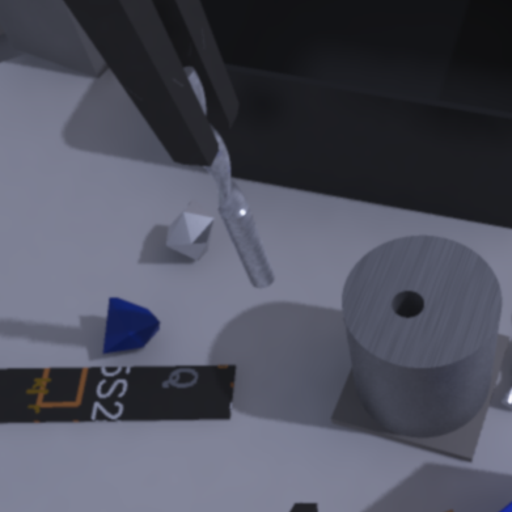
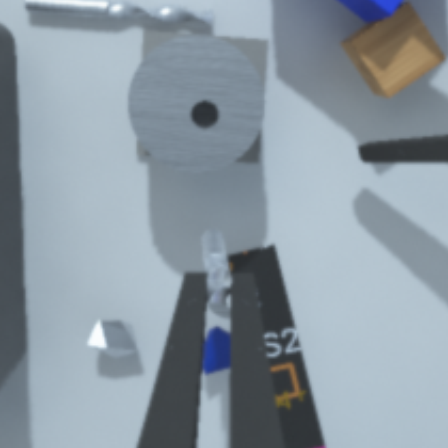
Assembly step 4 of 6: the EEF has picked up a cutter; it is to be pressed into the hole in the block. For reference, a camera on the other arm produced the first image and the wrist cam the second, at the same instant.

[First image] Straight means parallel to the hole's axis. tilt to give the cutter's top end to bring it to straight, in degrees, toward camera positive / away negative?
-2.2°

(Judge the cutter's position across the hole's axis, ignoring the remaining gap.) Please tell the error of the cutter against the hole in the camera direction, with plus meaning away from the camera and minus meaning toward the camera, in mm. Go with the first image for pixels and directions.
+14.1 mm

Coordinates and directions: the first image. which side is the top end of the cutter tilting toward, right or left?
left

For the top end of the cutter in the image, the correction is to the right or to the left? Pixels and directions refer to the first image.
right

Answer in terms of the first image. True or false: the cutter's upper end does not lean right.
true

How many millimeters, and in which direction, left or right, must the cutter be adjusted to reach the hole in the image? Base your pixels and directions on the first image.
36.3 mm, right
